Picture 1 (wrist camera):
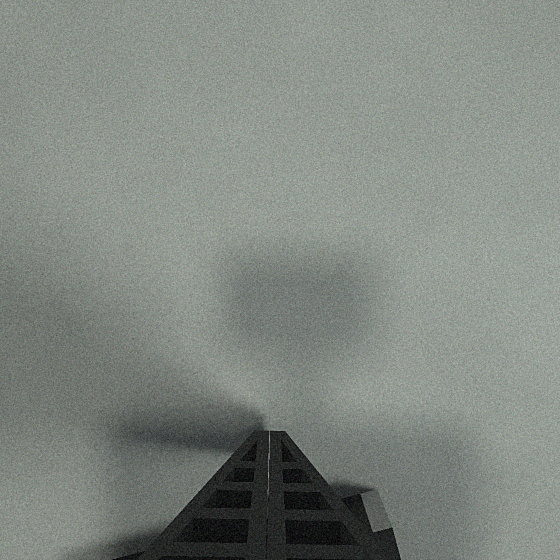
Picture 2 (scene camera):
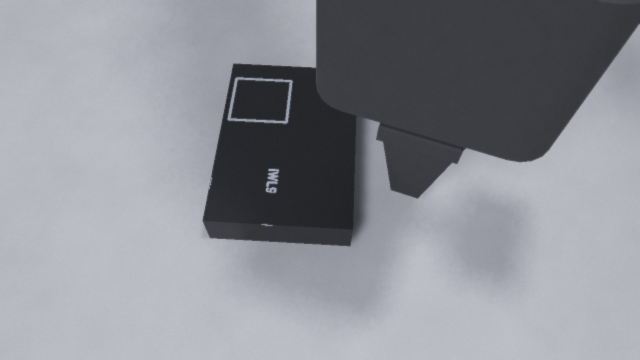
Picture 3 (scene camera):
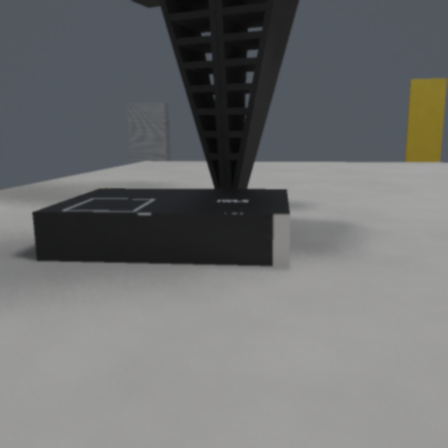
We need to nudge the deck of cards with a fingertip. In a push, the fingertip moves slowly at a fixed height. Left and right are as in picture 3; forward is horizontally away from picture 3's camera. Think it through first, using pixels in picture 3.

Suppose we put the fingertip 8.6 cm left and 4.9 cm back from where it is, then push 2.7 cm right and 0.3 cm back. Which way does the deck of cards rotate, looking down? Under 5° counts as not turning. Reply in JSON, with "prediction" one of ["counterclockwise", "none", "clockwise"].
Center of mass: (177, 220)
Path: (38, 222) to (98, 222)
The line of the push goes through the center of mass.
That leaves almost no lever to turn it.
Answer: {"prediction": "none"}
